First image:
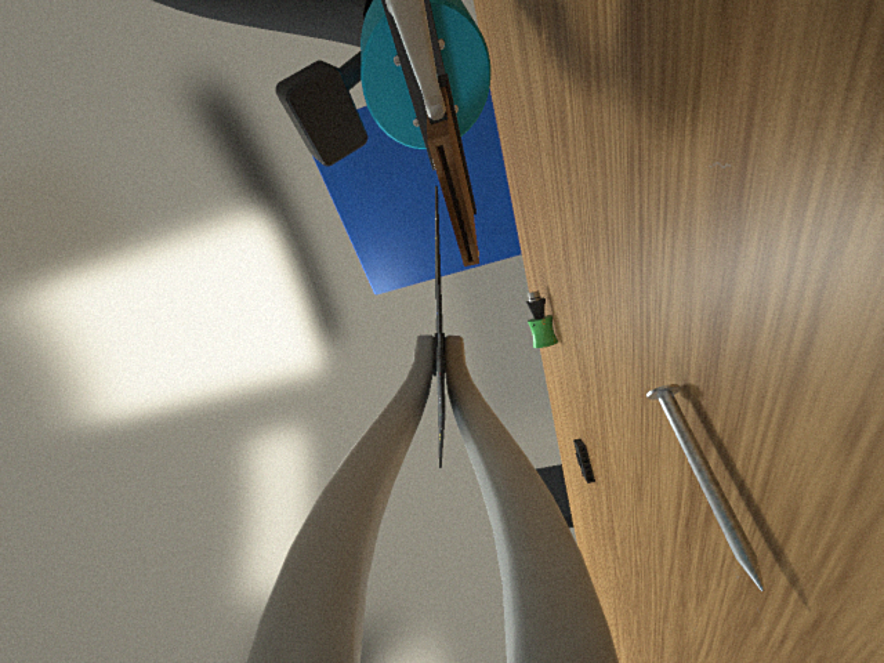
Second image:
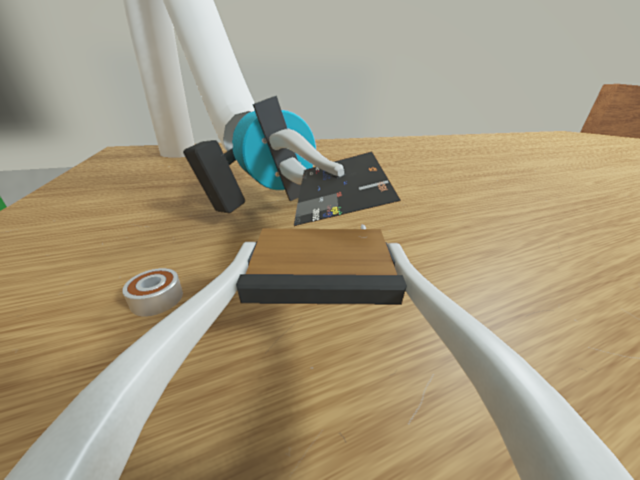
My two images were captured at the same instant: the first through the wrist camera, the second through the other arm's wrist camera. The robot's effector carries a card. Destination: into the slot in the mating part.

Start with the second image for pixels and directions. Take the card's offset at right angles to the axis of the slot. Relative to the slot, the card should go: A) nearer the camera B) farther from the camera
B

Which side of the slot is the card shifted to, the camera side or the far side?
The camera side, 11 mm.

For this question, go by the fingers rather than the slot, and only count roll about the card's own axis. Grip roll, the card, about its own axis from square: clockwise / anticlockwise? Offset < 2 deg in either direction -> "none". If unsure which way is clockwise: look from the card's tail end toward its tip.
none

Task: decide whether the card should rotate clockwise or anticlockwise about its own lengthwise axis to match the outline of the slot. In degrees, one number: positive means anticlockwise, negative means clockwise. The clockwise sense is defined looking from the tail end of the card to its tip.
16

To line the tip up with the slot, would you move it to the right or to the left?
left

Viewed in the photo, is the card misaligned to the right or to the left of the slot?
Right

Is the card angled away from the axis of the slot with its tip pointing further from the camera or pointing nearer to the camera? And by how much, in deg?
0 deg

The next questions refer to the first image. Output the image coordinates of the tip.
(436, 242)

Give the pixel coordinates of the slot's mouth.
(457, 212)

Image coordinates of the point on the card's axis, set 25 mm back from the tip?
(437, 287)

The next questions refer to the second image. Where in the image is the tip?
(345, 213)

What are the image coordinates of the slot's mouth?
(321, 234)

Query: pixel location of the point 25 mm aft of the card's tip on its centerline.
(342, 193)

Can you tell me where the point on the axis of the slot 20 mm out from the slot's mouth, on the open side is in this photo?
(321, 216)

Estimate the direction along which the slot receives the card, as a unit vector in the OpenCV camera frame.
[-0.01, 0.56, -0.83]

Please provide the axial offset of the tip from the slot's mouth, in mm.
1 mm

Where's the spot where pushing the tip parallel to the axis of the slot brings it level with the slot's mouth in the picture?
(345, 214)

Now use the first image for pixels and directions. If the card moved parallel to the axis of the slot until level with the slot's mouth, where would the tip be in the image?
(436, 241)

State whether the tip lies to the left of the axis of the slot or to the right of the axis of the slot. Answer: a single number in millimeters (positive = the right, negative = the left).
-9

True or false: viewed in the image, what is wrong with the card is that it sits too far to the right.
False
